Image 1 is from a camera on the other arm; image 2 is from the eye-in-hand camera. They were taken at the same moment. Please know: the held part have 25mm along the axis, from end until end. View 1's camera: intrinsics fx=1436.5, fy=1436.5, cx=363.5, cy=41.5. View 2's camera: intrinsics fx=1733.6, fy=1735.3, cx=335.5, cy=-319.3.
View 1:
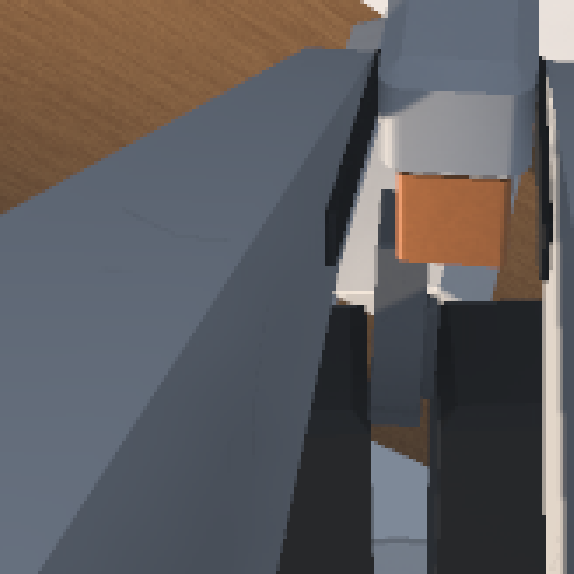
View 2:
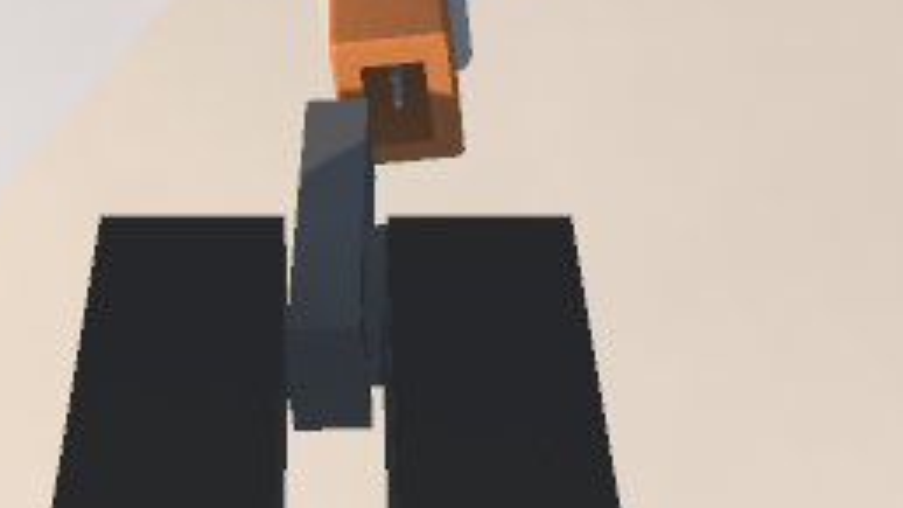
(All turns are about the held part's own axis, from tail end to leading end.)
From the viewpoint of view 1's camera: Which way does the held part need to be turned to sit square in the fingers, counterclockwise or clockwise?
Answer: Counterclockwise
